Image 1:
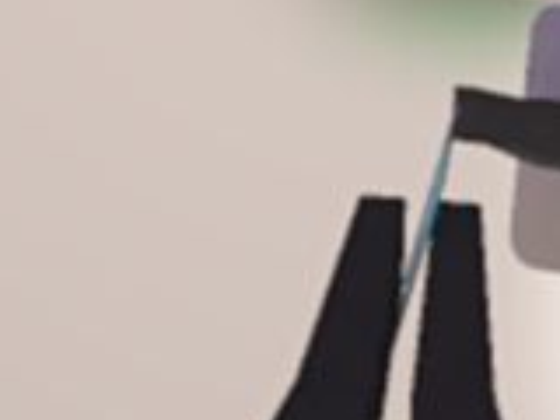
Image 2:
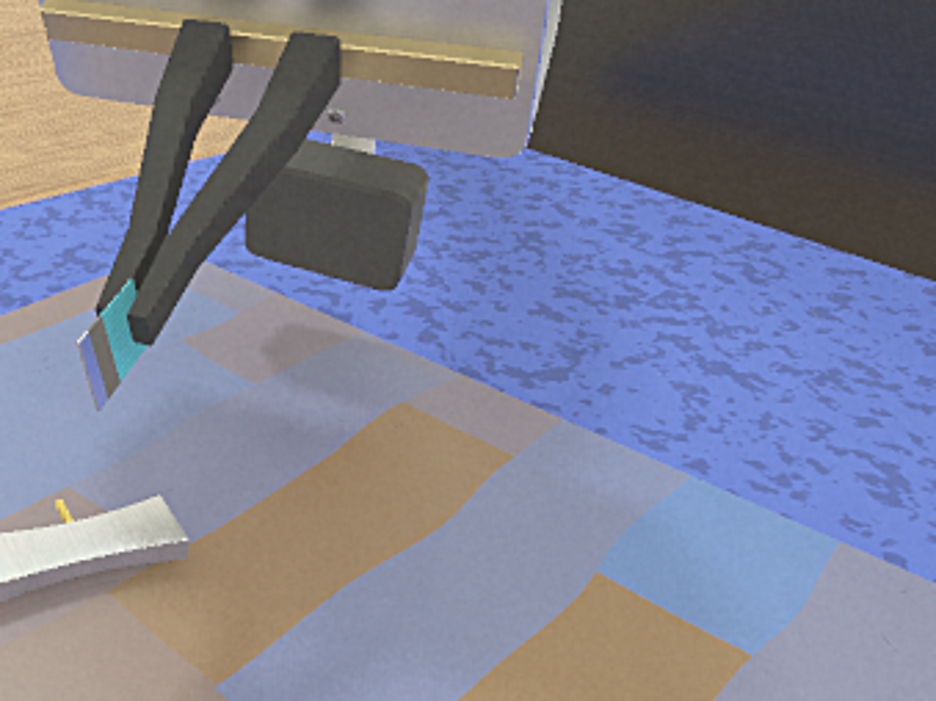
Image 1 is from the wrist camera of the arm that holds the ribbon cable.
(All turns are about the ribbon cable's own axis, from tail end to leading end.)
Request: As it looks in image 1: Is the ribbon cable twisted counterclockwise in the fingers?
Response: No

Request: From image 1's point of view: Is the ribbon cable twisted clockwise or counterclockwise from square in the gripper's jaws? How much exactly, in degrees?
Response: Clockwise, 14°
